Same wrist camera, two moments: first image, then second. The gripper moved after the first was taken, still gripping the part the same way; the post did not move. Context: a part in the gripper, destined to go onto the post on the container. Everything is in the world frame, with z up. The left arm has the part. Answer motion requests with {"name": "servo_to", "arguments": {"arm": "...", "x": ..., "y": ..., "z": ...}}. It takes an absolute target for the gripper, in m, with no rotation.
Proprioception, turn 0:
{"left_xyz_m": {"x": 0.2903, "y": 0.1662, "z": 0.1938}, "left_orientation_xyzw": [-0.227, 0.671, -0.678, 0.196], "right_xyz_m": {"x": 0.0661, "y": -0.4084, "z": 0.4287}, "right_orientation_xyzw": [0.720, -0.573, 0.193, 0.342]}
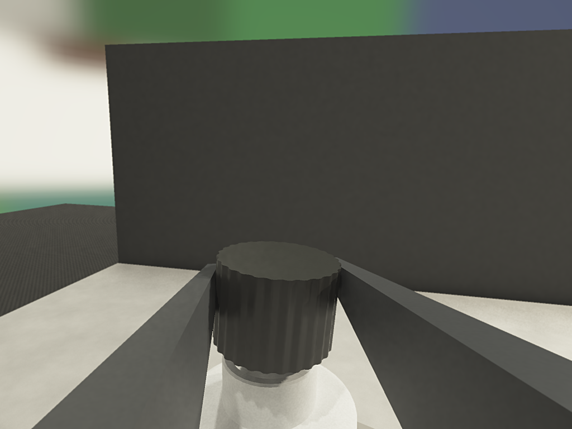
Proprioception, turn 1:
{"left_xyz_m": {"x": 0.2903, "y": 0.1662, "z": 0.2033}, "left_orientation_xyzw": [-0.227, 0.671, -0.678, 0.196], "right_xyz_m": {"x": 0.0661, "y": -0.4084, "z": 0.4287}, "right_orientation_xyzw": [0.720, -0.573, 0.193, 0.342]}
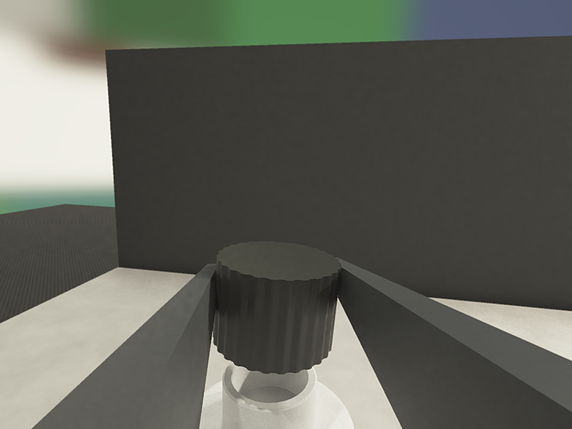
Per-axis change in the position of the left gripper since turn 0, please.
{"x": 0.0000, "y": 0.0000, "z": 0.0095}

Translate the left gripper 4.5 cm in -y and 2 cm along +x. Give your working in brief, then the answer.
Now at {"x": 0.2903, "y": 0.1662, "z": 0.2033}
Move by {"x": 0.0200, "y": -0.0450, "z": 0.0000}
x: 0.2903 + 0.0200 = 0.3103
y: 0.1662 - 0.0450 = 0.1212
z: 0.2033 + 0.0000 = 0.2033
Final answer: {"name": "servo_to", "arguments": {"arm": "left", "x": 0.3103, "y": 0.1212, "z": 0.2033}}

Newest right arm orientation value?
[0.720, -0.573, 0.193, 0.342]
